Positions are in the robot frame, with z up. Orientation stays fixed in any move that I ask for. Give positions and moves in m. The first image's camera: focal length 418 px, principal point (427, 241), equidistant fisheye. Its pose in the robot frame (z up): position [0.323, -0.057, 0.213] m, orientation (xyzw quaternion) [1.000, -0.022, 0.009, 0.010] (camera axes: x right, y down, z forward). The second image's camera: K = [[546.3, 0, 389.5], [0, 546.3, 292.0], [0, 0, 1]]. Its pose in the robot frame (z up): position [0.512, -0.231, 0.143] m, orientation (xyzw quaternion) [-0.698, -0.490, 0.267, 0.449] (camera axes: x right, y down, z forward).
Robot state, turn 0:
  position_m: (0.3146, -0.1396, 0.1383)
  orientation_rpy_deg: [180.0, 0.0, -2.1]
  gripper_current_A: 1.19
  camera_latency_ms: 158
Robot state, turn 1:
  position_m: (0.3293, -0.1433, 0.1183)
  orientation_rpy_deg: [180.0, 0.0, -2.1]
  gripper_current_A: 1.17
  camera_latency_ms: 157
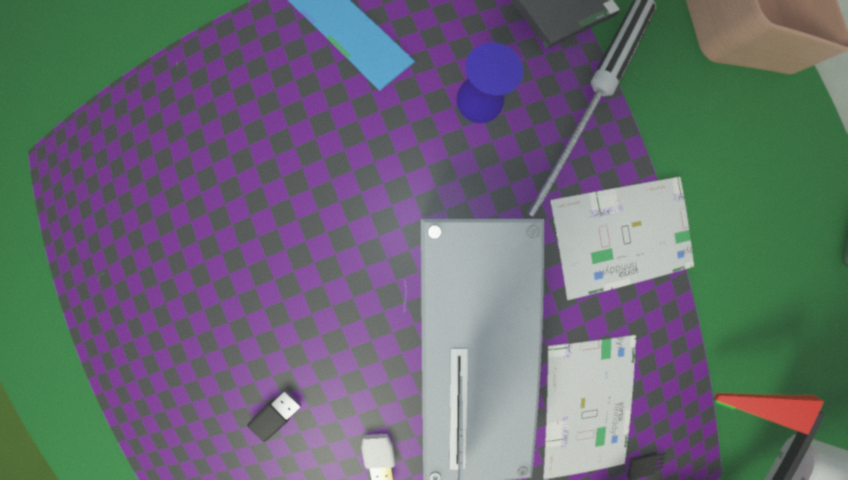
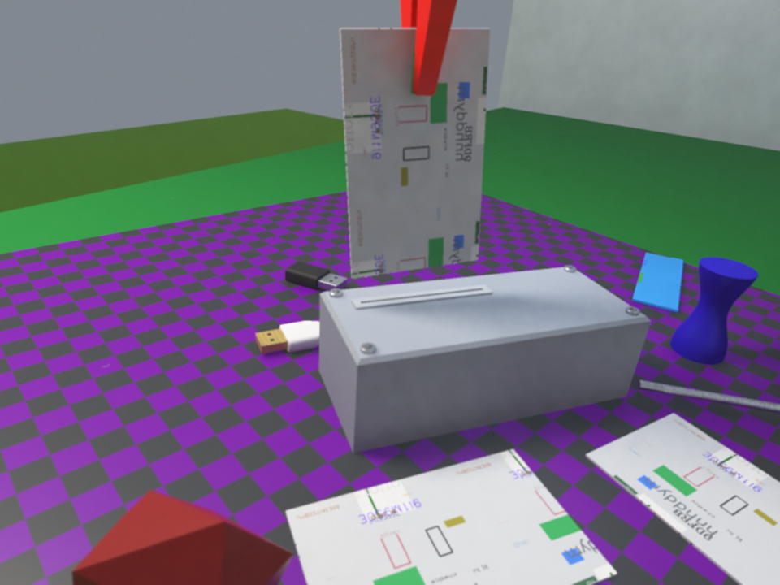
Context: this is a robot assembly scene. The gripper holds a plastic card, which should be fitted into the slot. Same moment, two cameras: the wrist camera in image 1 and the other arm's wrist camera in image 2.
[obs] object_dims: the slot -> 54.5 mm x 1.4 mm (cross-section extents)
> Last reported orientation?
[180.0, 0.0, -2.1]
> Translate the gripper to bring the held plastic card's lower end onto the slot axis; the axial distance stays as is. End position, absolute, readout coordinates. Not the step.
(0.3299, -0.1391, 0.1183)
